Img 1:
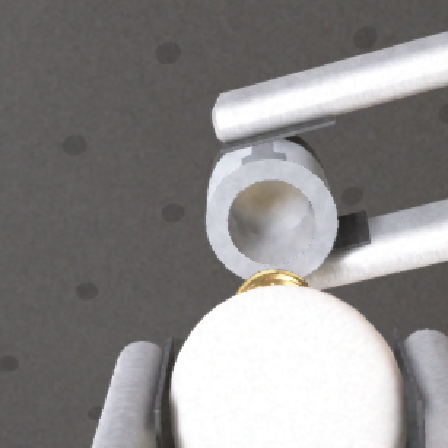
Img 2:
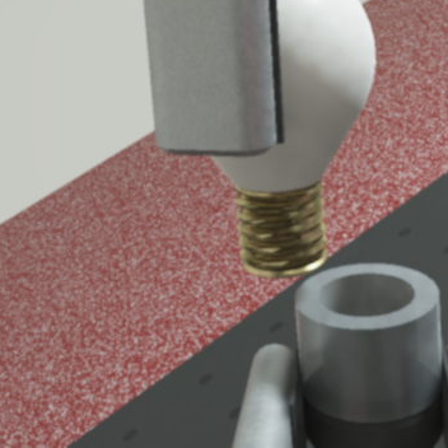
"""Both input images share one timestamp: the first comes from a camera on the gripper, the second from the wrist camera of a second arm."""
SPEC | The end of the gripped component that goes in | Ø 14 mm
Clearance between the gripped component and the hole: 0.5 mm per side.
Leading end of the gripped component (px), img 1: (275,306)
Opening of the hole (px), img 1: (271,222)
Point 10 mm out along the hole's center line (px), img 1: (274,243)
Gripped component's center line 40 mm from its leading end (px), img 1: (290,437)
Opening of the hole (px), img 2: (366,293)
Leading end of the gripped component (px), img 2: (284,261)
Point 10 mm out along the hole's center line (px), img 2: (362,233)
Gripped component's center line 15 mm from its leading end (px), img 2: (277,170)
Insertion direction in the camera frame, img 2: [0.07, 0.97, 0.23]
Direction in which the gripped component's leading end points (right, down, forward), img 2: [0.07, 0.97, 0.23]
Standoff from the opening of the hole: 4.7 mm
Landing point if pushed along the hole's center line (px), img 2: (286,288)
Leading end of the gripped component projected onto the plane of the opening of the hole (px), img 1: (274,294)

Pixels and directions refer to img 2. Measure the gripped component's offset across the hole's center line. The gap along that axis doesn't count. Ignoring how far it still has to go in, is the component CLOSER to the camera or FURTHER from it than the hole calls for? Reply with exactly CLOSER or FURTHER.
FURTHER

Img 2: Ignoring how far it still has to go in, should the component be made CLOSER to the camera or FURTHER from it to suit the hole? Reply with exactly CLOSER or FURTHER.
CLOSER

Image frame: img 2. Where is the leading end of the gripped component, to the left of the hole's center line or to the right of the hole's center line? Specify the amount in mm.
Left, 12.3 mm

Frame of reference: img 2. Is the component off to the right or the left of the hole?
It's off to the left.

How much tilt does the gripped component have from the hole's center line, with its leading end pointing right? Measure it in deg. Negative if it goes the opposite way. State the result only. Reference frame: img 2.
0
